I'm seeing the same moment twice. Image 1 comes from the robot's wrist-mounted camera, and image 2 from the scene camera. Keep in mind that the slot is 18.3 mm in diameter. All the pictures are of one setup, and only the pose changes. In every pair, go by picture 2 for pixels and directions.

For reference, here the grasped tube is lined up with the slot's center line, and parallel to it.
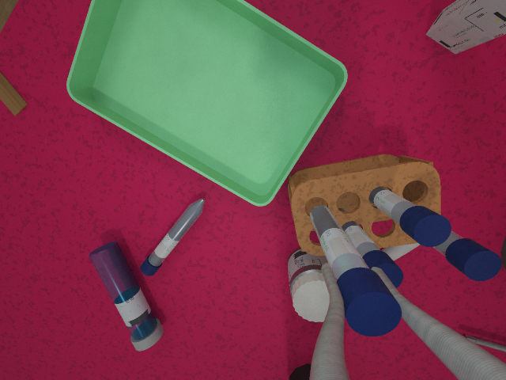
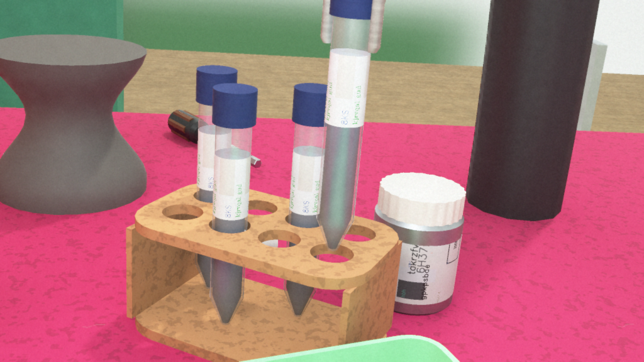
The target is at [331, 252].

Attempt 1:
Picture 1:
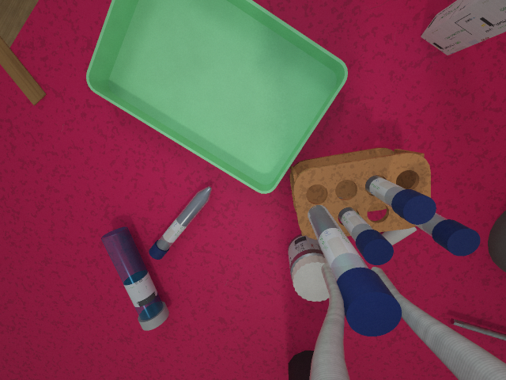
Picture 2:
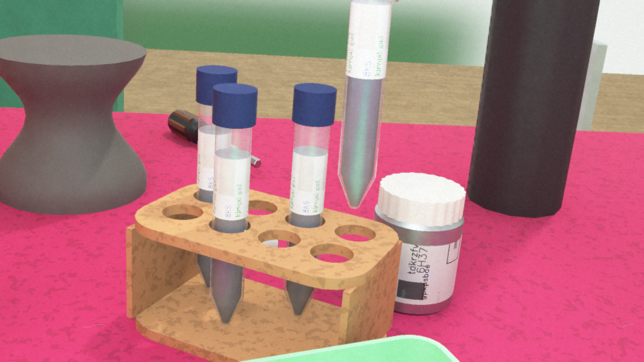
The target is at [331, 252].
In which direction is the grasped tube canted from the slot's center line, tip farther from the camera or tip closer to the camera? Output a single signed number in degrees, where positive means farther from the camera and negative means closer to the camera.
-0.5
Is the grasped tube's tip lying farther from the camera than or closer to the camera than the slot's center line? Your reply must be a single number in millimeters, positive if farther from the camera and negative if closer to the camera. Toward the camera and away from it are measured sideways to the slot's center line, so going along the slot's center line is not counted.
2
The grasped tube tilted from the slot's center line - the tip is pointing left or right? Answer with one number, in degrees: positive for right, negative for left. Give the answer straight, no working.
0.8
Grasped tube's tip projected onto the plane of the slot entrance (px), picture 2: [349, 252]
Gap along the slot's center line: 20 mm

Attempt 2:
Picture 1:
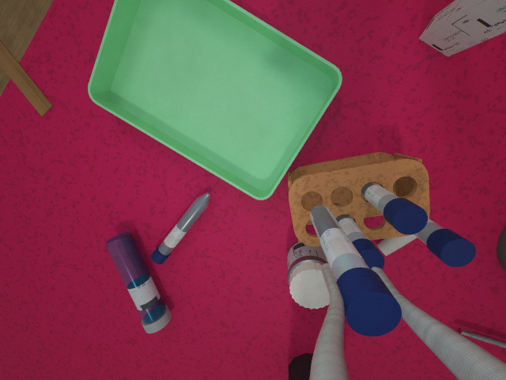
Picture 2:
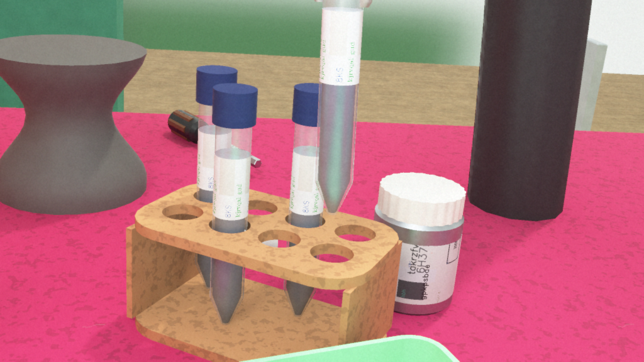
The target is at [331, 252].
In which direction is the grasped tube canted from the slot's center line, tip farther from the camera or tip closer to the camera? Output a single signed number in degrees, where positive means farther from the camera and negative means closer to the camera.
-1.4
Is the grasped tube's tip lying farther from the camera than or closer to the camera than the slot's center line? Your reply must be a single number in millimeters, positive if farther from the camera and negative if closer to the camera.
2
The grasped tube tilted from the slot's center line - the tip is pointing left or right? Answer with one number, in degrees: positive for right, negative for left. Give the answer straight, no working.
2.0
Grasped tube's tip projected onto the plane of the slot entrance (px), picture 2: [328, 250]
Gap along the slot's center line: 17 mm

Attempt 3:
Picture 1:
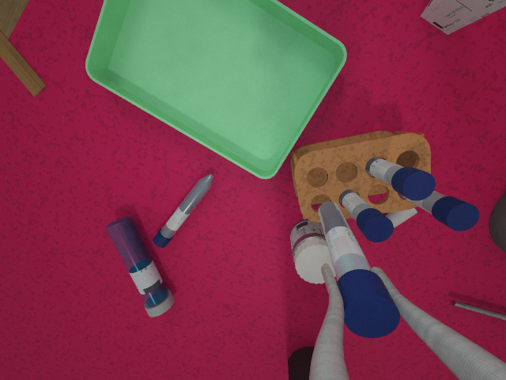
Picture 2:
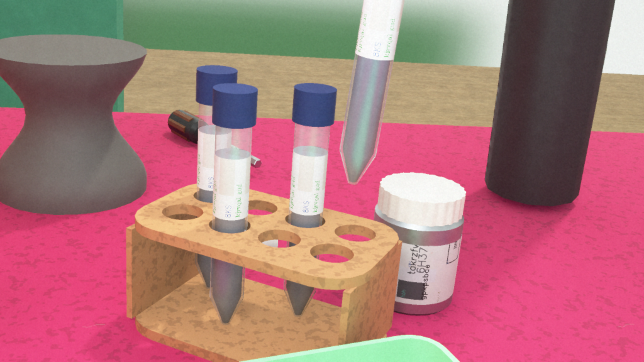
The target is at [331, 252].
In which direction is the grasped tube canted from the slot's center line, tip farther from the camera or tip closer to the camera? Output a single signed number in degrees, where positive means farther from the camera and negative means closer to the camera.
1.0
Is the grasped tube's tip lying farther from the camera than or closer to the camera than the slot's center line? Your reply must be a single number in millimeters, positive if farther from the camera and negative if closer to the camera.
15
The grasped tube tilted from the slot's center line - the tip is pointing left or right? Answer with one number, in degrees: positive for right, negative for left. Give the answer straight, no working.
-3.9
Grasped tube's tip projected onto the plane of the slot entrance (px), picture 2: [346, 239]
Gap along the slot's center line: 26 mm
